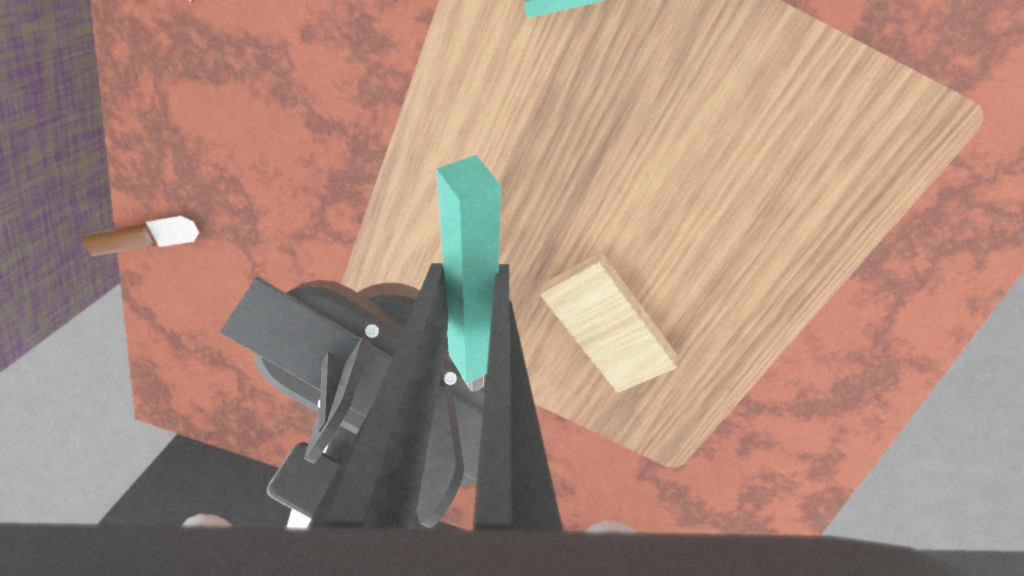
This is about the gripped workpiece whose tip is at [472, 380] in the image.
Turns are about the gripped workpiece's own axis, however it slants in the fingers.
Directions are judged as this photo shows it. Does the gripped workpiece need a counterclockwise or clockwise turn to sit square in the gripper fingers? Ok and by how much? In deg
31° clockwise
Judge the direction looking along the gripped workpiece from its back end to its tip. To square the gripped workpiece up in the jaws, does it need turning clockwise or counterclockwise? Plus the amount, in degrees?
31° clockwise
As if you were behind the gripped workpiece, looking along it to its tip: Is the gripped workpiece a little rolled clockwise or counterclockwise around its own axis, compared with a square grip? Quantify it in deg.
31° counterclockwise
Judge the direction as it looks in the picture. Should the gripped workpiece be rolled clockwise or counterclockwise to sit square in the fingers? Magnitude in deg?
31° clockwise
